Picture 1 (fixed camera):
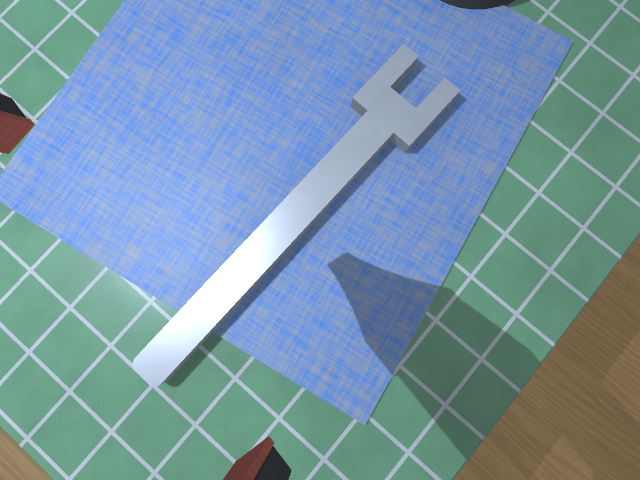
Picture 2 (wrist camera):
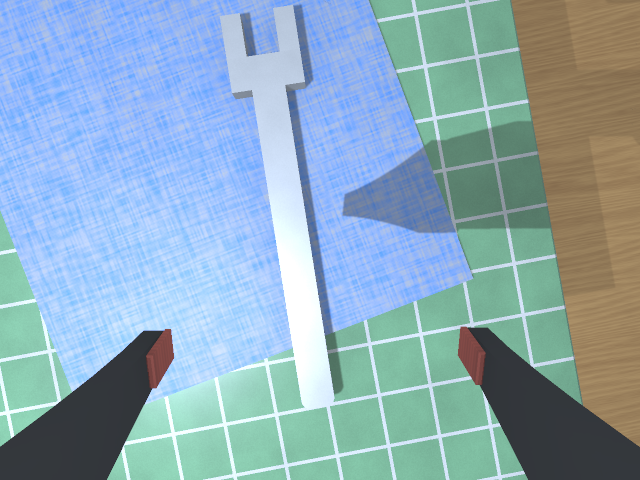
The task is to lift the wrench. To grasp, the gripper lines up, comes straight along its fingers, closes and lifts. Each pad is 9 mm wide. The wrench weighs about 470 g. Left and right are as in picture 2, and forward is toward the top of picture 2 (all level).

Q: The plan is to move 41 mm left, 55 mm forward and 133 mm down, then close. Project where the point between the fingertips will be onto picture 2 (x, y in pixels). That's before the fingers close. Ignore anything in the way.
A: [247, 191]

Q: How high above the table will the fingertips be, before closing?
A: 7 mm

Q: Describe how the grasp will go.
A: It's held firmly, and lifts cleanly.
